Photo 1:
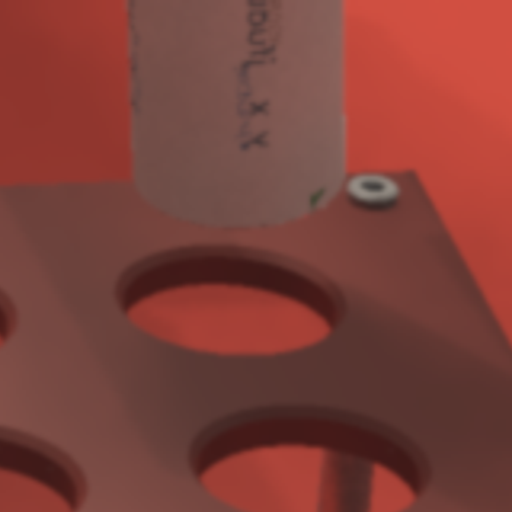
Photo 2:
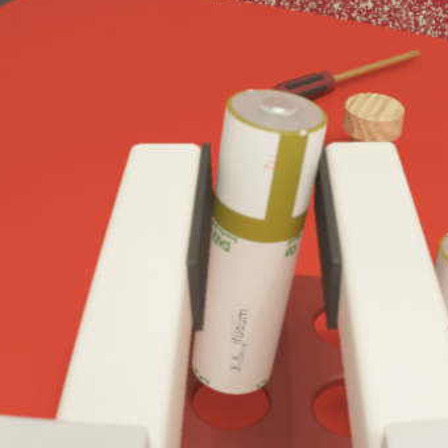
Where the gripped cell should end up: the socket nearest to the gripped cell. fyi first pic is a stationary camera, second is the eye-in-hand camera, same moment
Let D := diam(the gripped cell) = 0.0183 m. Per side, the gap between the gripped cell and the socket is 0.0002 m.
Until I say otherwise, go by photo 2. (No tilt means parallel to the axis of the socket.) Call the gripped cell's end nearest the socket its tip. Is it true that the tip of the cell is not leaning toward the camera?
No
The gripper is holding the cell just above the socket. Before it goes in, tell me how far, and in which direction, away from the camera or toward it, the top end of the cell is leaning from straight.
2 degrees, away from the camera
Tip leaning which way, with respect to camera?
Toward the camera.
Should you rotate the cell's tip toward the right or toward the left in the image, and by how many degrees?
Toward the right, 6°
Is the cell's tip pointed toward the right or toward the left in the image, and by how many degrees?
Toward the left, 6°
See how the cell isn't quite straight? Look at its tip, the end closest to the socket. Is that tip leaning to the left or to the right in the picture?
Left
